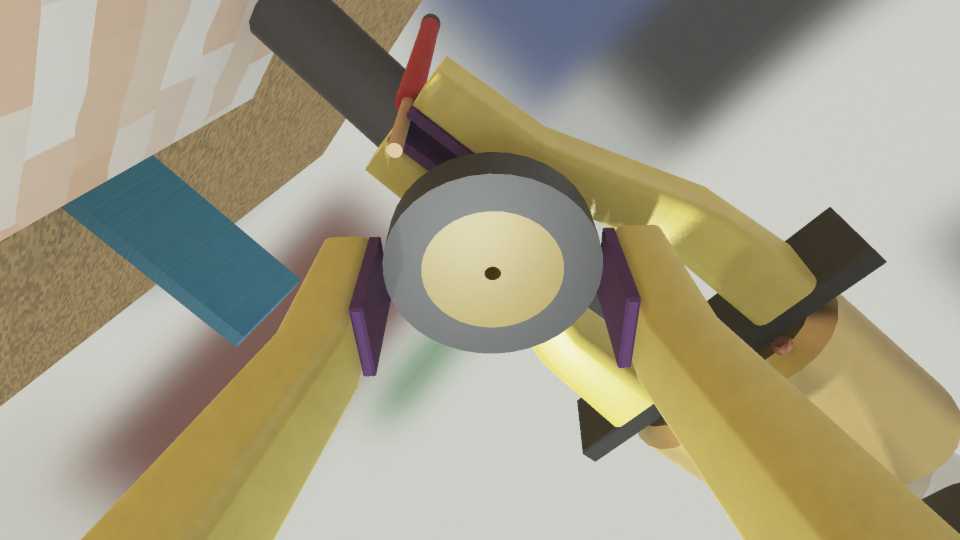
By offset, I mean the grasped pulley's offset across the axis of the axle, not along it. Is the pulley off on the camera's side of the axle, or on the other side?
the other side
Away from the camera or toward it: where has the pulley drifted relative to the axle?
Away from it
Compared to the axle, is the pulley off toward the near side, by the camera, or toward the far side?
Toward the far side, 20 mm.
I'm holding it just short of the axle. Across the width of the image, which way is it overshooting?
To the right.
